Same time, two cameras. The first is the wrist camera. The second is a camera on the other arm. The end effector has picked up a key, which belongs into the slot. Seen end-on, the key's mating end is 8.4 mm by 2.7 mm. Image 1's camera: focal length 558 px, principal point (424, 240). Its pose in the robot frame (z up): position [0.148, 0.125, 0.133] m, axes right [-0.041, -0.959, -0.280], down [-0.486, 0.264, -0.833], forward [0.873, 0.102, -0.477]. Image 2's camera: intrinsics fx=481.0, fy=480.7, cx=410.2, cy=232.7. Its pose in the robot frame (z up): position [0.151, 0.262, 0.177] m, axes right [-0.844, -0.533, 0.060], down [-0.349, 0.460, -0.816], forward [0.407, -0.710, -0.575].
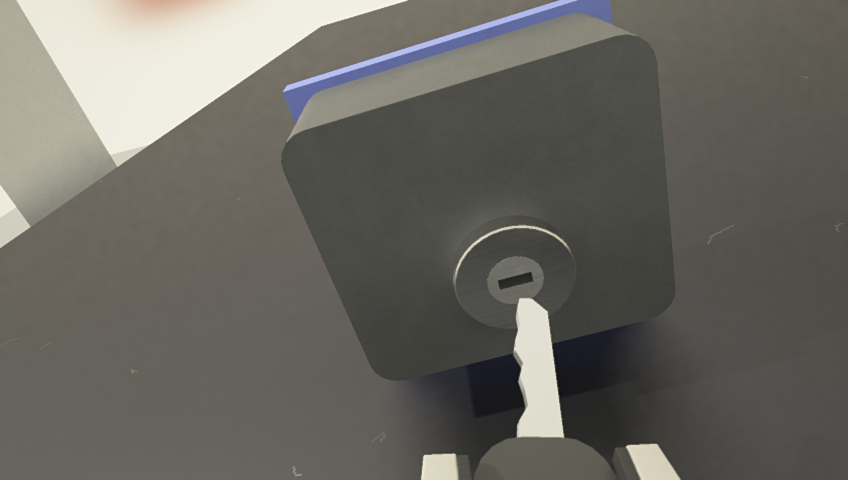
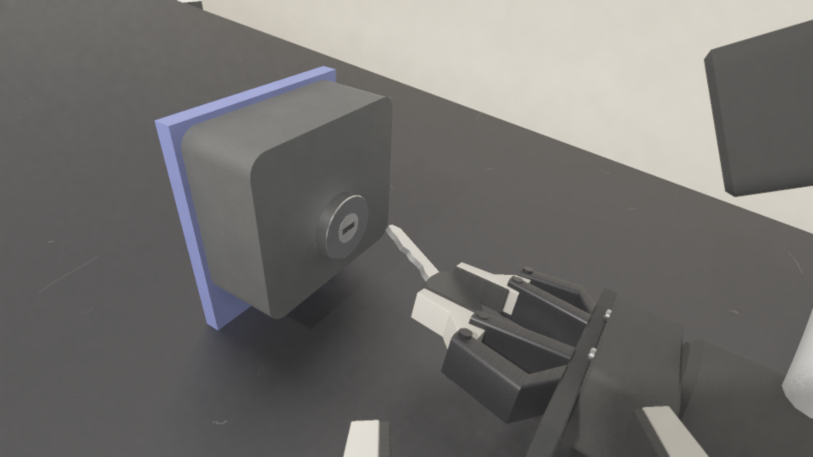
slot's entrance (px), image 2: (348, 228)
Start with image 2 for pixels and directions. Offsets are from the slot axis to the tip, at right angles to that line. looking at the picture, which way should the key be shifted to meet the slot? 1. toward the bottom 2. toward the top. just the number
1
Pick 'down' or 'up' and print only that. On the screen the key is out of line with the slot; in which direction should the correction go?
down
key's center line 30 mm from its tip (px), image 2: (435, 279)
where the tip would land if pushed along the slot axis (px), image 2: (348, 210)
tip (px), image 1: (524, 301)
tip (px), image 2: (388, 227)
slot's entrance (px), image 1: (515, 280)
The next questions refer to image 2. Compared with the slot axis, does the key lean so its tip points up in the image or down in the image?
up
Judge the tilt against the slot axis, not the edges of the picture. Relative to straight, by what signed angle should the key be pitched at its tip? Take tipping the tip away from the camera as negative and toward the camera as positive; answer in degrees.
-9°
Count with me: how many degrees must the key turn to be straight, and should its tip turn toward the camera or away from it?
9 degrees, away from the camera.
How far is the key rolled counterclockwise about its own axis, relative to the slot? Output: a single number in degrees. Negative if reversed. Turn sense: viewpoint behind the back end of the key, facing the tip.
-15
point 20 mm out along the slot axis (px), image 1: (532, 330)
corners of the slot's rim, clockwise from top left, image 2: (342, 229), (354, 221), (354, 226), (342, 235)
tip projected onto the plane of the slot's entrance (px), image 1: (506, 249)
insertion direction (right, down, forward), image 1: [-0.04, -0.49, 0.87]
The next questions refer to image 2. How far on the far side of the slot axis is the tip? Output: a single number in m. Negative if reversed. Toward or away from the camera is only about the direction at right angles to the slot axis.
-0.0064
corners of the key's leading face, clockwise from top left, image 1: (519, 298), (531, 298), (529, 304), (517, 304)
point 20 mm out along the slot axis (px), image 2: (384, 243)
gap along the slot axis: 0.0219 m
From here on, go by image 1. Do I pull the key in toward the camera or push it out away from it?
Push it out away from the camera, 9.6 mm.
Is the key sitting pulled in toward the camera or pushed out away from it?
Pulled in toward the camera, 9.6 mm.
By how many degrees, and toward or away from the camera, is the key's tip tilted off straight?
24 degrees, toward the camera.
